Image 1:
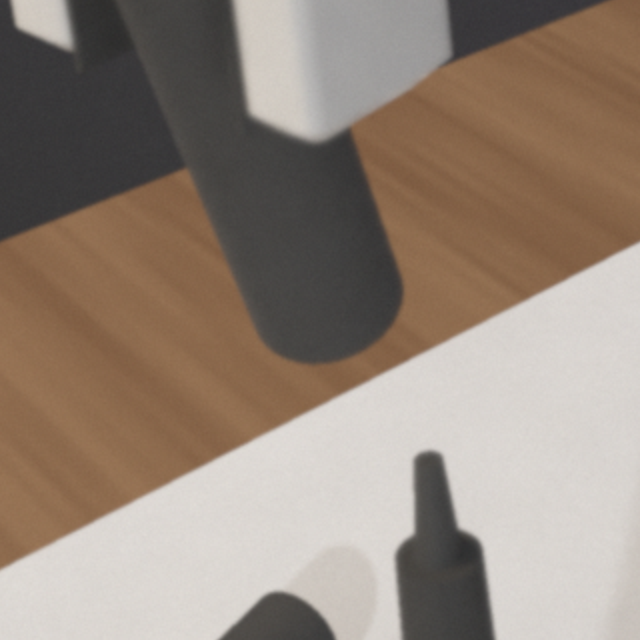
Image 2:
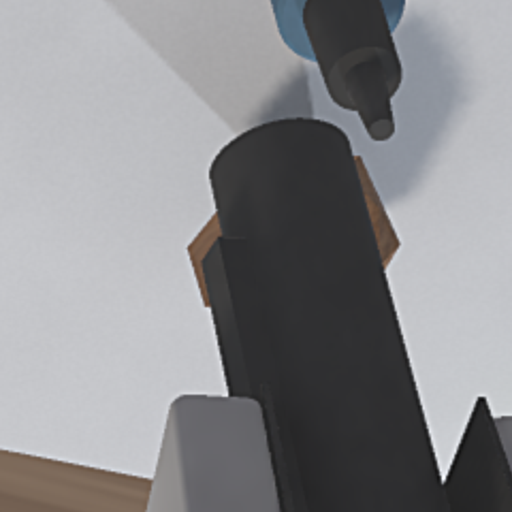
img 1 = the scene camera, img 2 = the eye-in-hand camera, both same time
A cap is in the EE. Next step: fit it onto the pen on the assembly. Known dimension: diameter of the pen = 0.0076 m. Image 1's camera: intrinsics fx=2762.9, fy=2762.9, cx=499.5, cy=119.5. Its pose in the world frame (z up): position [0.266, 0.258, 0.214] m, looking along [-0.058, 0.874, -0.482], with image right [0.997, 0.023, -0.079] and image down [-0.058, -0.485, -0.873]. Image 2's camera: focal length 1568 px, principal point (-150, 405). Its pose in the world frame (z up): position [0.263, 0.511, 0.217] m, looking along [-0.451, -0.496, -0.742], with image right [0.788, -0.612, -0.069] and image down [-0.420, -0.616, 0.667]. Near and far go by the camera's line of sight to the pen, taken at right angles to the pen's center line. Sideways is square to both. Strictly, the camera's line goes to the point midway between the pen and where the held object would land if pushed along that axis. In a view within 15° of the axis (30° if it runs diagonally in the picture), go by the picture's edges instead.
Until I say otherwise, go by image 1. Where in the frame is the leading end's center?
(328, 303)
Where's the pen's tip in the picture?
(428, 459)
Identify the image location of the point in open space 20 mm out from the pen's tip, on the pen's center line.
(402, 231)
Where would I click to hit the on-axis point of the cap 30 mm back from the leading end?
(228, 41)
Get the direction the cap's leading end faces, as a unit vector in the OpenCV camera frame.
[0.18, 0.64, 0.74]
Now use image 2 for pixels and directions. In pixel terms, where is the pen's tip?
(381, 130)
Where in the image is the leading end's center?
(278, 159)
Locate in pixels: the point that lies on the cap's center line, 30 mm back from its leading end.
(355, 474)
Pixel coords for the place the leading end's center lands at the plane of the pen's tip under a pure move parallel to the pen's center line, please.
(265, 104)
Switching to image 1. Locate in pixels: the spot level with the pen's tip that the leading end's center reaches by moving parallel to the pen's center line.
(341, 400)
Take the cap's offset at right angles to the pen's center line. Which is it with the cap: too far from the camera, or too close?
Too far from the camera, 9.2 mm.
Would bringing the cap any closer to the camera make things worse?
No
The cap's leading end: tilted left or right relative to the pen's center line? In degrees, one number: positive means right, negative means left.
8.3
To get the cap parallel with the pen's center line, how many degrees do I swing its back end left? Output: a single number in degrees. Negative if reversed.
-8.3
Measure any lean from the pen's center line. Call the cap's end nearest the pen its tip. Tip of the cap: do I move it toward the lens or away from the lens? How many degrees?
Toward the lens, 19.3°
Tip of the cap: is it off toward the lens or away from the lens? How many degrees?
Away from the lens, 19.3°
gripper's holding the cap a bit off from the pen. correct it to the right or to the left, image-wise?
to the right
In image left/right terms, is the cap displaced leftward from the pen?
Yes
